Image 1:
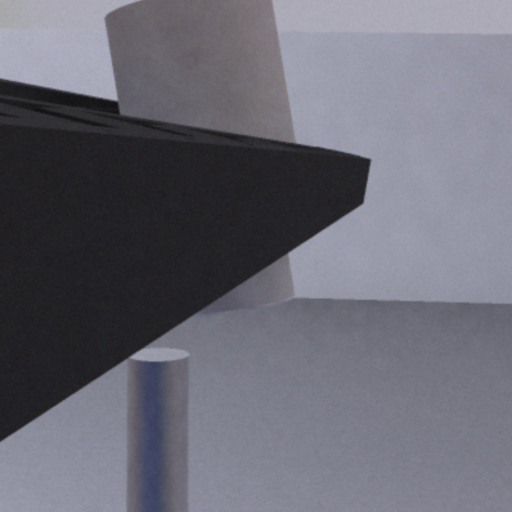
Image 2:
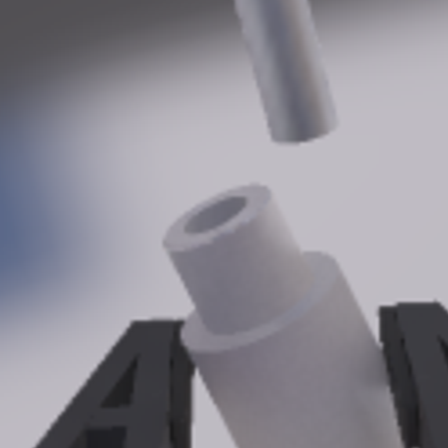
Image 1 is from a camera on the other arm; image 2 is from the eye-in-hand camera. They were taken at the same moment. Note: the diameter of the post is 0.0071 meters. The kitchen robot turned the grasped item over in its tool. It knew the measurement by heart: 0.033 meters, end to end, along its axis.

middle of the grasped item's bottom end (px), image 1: [238, 307]
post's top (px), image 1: [158, 354]
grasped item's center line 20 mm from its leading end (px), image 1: [208, 127]
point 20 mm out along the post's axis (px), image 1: [159, 181]
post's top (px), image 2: [304, 130]
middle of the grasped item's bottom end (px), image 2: [215, 214]
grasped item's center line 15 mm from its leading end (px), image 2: [277, 337]
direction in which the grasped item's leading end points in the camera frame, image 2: [-0.45, -0.88, -0.13]
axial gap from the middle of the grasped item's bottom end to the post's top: 6.7 mm
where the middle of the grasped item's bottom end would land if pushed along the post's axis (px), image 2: [199, 155]
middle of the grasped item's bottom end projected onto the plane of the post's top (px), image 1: [237, 367]

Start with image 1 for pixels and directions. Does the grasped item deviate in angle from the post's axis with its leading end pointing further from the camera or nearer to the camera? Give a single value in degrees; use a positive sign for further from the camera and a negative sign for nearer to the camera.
-6

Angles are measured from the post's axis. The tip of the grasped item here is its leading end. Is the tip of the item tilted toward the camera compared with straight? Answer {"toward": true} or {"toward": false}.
{"toward": true}

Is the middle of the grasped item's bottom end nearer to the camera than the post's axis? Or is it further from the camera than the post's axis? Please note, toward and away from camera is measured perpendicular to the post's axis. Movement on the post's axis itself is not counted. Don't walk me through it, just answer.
nearer

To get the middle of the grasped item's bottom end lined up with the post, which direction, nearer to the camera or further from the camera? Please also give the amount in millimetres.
further, 6.9 mm

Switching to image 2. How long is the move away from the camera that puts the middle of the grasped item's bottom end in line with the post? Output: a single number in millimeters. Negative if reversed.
-0.7

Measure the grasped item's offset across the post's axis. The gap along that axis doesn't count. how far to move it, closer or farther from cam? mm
closer, 0.7 mm
